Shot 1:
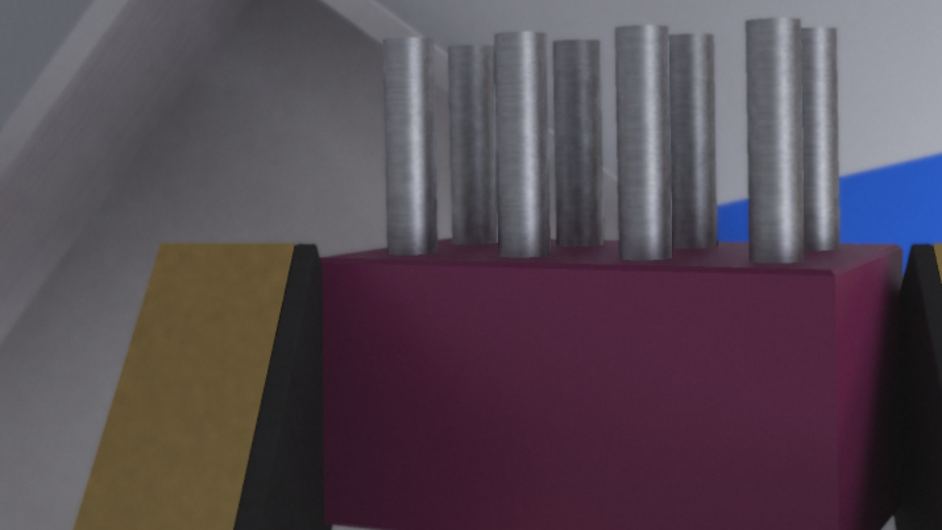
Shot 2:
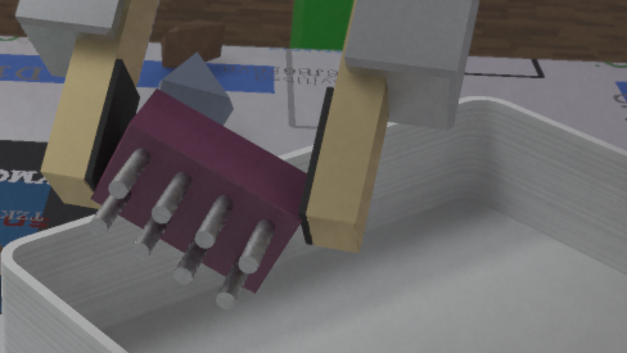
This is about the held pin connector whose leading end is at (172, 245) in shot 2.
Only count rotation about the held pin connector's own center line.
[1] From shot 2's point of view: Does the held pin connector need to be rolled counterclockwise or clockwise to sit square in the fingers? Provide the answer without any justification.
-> counterclockwise
